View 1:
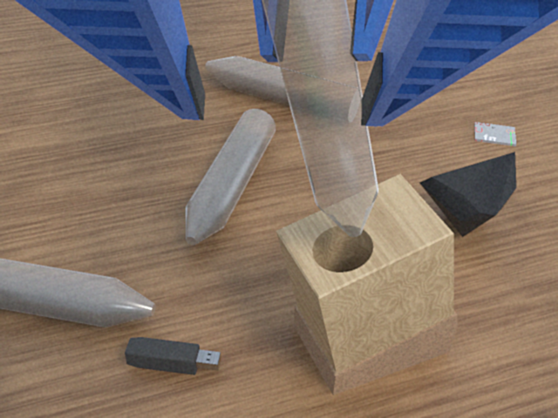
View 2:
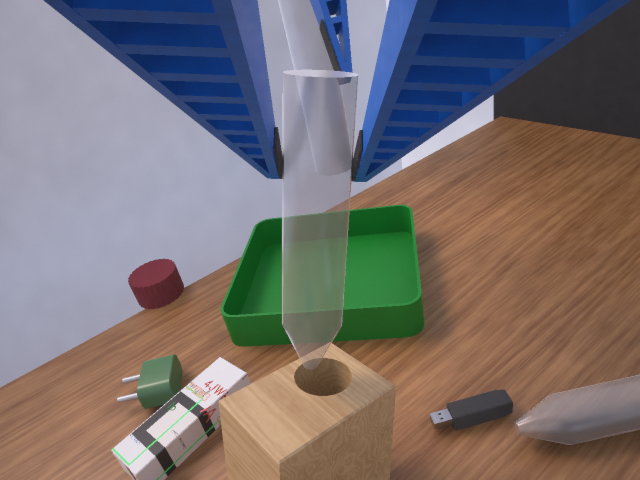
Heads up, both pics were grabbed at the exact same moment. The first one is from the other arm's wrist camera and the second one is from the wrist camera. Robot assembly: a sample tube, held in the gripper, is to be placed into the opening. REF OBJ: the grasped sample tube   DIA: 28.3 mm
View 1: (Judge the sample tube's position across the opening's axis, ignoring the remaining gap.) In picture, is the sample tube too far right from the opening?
Yes

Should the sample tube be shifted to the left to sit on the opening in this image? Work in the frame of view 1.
Yes

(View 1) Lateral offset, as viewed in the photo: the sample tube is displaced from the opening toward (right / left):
Right

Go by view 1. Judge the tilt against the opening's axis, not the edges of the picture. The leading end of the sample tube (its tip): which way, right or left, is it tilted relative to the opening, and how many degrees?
Right, 2°

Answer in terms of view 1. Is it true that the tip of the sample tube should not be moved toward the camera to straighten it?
Yes

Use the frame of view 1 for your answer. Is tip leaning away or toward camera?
toward
